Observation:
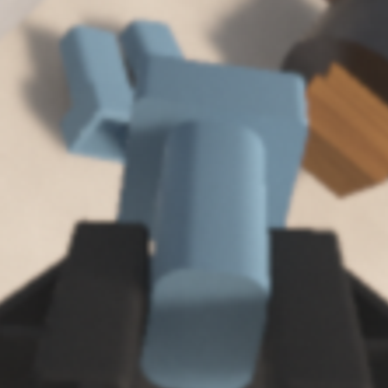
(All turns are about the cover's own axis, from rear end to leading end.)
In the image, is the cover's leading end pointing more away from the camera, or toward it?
Away
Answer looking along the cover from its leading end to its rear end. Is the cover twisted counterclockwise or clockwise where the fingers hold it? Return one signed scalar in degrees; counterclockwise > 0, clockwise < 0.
7
